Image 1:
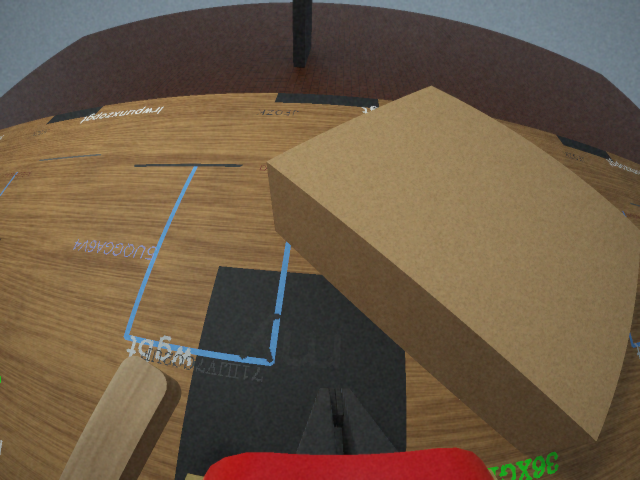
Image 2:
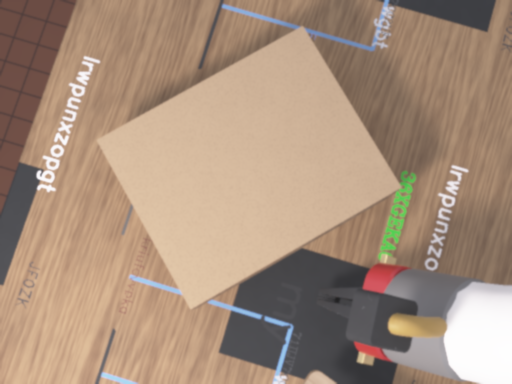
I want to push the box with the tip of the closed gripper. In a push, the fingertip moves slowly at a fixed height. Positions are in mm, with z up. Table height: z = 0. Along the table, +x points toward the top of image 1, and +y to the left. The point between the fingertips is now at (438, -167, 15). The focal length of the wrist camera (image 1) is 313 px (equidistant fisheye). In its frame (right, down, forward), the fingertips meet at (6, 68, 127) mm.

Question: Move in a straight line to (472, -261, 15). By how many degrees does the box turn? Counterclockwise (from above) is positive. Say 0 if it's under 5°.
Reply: 18

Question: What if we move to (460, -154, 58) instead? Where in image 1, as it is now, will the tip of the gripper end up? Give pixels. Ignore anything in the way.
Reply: (302, 310)

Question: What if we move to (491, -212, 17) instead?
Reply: (417, 288)

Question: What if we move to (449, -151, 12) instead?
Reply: (299, 372)
